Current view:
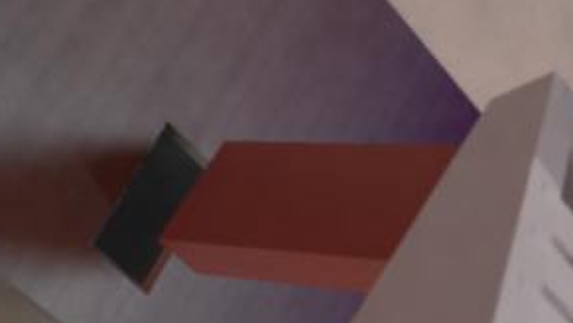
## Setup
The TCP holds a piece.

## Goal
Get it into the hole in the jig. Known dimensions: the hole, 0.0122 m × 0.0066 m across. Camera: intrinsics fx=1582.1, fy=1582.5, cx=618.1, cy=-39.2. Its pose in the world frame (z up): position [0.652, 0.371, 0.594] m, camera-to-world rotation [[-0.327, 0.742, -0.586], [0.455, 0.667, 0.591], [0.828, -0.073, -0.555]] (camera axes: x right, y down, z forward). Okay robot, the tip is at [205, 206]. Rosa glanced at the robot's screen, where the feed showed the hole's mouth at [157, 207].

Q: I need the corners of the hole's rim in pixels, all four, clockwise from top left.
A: [168, 129], [212, 173], [146, 286], [97, 244]
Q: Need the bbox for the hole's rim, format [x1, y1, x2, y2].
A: [97, 129, 212, 286]
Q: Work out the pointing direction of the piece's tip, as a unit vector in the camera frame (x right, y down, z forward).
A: [-0.76, 0.06, 0.64]
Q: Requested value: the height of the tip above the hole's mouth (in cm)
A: 0.37
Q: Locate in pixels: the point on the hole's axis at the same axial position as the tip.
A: [185, 207]
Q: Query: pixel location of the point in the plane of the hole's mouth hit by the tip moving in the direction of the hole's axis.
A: [177, 205]
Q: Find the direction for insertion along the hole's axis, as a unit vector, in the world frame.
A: [0.00, 0.00, -1.00]
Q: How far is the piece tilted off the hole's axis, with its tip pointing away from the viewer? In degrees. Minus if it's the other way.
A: 6
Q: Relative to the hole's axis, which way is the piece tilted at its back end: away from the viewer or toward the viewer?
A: Toward
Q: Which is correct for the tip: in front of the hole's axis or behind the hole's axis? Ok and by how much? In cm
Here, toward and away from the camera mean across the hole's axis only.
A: 0.22 cm behind
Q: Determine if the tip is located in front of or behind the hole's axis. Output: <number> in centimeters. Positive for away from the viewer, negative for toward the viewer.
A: 0.22
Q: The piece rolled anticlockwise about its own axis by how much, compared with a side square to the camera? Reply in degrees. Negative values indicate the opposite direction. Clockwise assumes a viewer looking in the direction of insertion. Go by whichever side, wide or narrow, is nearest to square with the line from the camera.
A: -33
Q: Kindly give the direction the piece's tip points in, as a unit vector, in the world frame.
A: [-0.08, 0.07, -0.99]
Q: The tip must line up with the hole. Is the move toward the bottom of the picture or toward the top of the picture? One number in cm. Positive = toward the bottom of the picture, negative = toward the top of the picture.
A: 0.02
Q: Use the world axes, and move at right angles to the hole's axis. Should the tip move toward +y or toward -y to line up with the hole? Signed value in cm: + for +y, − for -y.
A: -0.18
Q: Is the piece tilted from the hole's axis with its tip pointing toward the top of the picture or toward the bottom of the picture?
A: Up
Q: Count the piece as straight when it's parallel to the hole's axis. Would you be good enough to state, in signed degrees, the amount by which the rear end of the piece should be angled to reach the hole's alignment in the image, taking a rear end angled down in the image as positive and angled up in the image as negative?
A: -2°
